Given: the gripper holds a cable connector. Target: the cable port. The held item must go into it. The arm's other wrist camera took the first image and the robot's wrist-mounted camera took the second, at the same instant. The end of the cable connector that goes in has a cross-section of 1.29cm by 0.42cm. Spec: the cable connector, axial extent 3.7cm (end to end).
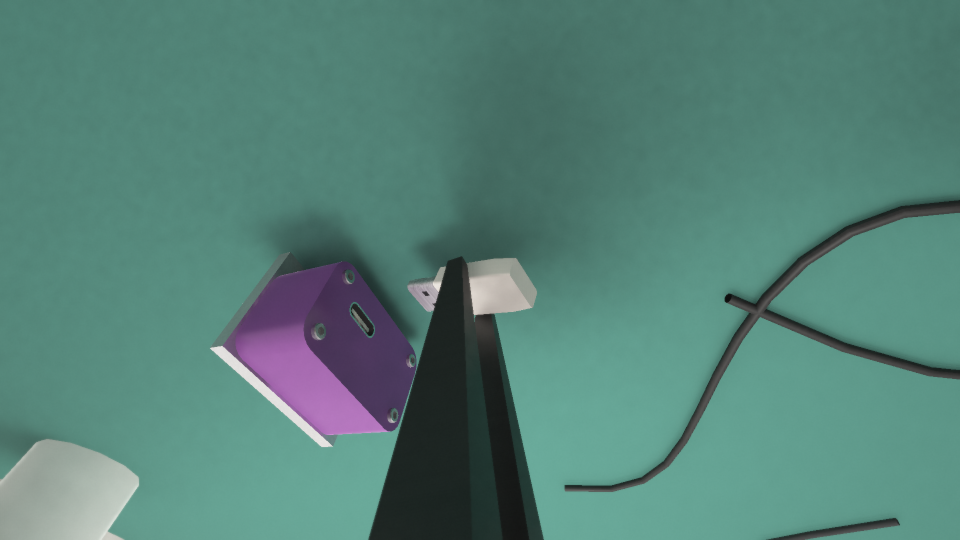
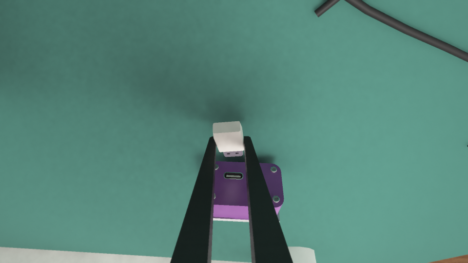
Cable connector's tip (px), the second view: (233, 153)
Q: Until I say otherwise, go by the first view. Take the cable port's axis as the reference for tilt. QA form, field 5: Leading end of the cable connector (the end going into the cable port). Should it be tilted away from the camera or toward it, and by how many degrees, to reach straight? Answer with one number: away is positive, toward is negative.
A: -12°
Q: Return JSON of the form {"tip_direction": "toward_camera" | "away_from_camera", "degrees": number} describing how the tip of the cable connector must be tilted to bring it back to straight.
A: {"tip_direction": "toward_camera", "degrees": 12}
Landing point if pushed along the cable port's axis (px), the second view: (233, 167)
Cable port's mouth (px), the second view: (233, 175)
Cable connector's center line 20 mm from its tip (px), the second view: (230, 141)
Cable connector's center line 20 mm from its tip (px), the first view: (471, 289)
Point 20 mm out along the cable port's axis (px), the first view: (416, 311)
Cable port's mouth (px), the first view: (362, 320)
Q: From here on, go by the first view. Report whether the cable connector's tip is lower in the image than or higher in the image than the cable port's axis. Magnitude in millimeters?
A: Higher, 4.5 mm
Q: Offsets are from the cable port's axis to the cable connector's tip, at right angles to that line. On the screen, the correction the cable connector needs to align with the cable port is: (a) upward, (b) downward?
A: (b) downward
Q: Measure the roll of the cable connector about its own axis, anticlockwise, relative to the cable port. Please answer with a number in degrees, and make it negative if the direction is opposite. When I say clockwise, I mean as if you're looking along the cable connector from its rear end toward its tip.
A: 3
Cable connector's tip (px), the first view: (419, 295)
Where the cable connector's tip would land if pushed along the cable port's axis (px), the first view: (368, 305)
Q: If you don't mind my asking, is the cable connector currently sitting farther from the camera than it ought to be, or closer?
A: farther
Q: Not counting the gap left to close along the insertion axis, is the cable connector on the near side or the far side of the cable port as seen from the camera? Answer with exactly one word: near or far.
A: far
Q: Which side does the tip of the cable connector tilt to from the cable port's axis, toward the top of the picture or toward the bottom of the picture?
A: Up
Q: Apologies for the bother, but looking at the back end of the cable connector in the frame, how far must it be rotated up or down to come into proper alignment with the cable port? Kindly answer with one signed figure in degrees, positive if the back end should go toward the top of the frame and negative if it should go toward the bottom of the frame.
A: +3°
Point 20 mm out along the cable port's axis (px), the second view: (233, 161)
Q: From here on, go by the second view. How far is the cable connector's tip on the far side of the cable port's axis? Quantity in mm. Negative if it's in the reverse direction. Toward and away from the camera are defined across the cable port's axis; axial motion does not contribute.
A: 6.3
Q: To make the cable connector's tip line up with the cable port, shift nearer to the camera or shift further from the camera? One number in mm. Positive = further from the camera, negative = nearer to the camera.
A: -6.3
